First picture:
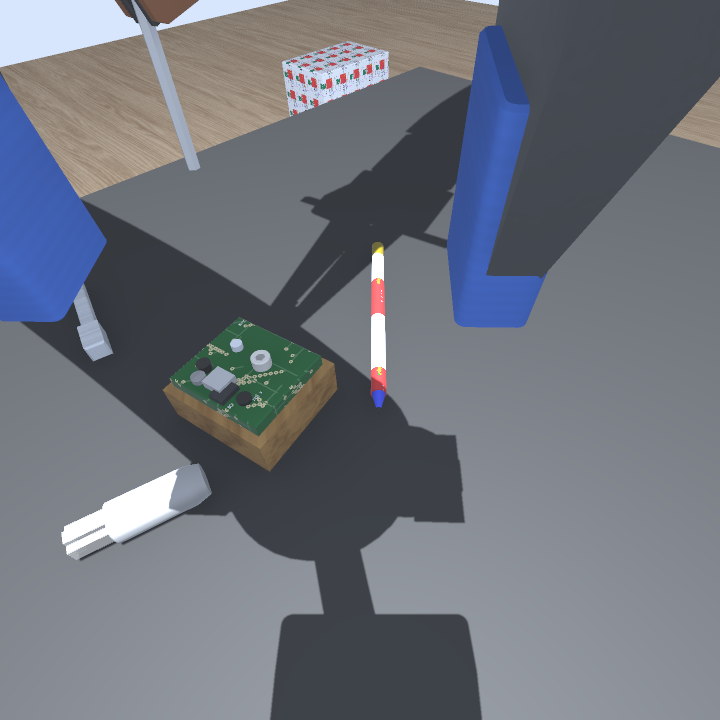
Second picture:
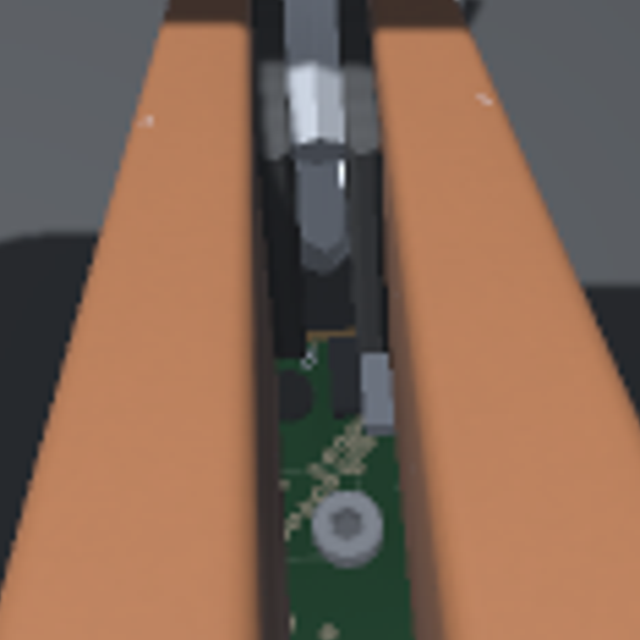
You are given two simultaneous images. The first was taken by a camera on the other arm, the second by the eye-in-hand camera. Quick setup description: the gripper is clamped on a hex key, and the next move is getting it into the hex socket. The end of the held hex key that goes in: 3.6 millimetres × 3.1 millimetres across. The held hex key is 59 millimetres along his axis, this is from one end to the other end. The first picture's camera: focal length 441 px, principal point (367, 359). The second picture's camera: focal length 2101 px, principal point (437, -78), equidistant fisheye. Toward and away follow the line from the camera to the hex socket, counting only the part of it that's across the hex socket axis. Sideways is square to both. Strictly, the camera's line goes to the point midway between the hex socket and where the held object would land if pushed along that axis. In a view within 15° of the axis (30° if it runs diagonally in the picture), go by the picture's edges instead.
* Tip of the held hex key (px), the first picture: (194, 168)
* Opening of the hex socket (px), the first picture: (259, 356)
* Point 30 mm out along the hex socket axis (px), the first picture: (243, 304)
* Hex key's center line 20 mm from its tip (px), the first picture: (168, 90)
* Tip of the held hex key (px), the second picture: (324, 232)
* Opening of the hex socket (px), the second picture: (347, 522)
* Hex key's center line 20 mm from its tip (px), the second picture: (317, 128)
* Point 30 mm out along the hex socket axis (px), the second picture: (342, 448)
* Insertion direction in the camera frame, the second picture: [-0.02, 0.53, 0.85]
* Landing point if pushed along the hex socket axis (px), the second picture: (342, 506)
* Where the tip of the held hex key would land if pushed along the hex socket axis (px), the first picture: (257, 360)

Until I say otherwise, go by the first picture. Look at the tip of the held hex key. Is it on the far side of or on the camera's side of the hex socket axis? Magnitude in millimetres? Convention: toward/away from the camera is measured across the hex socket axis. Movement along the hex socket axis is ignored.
1.5 mm to the camera's side

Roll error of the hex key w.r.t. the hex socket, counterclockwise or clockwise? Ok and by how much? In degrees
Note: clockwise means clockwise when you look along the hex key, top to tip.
Can't tell exactly from this view: somewhere between 31° clockwise and 5° counterclockwise. I'd look again from closer, or from another side.

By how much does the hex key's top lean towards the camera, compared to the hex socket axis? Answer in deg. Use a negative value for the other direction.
0

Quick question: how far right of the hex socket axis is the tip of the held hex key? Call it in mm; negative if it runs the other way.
-1.5

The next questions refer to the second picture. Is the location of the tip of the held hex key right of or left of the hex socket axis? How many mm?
0.4 mm left
